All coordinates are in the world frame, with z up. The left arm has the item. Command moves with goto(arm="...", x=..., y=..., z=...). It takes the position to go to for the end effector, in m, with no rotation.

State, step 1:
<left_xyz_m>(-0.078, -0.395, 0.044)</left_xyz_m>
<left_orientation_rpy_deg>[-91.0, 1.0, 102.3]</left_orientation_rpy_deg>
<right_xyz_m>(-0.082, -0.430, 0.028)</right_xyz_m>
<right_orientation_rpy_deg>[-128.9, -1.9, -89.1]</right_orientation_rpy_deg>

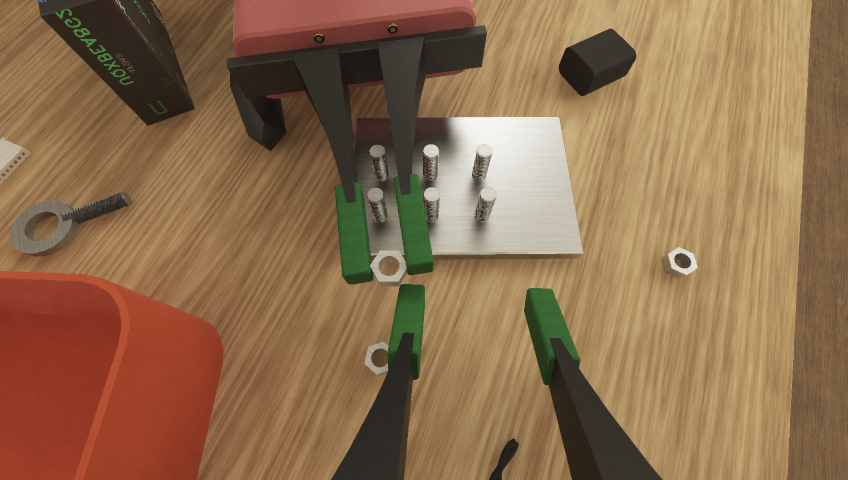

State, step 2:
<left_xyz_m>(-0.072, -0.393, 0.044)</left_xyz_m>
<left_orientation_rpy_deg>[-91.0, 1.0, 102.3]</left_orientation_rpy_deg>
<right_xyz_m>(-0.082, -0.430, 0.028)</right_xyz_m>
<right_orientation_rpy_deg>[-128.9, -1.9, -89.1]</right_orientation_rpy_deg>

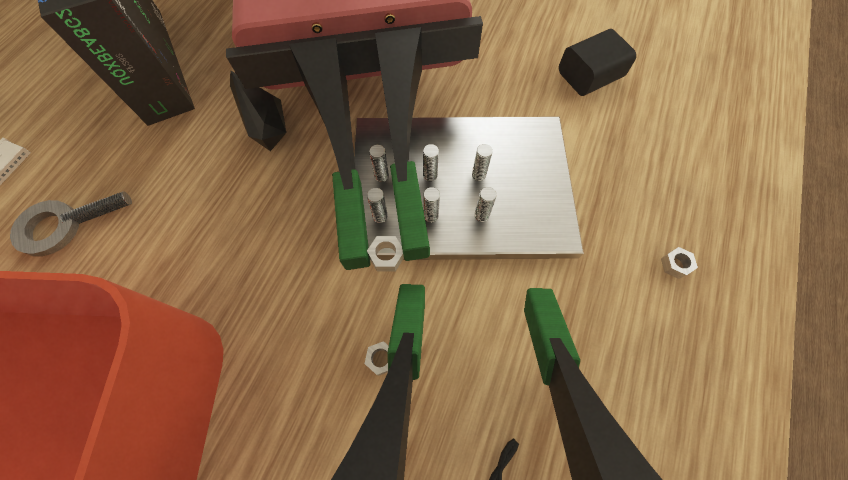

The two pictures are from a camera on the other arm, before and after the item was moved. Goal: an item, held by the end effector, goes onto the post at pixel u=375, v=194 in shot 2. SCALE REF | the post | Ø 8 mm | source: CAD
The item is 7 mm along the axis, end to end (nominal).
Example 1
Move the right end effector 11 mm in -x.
goto(arm="right", x=-0.093, y=-0.430, z=0.028)
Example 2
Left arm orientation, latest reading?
[-91.0, 1.0, 102.3]
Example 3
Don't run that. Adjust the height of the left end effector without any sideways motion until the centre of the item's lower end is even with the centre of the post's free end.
goto(arm="left", x=-0.072, y=-0.393, z=0.035)
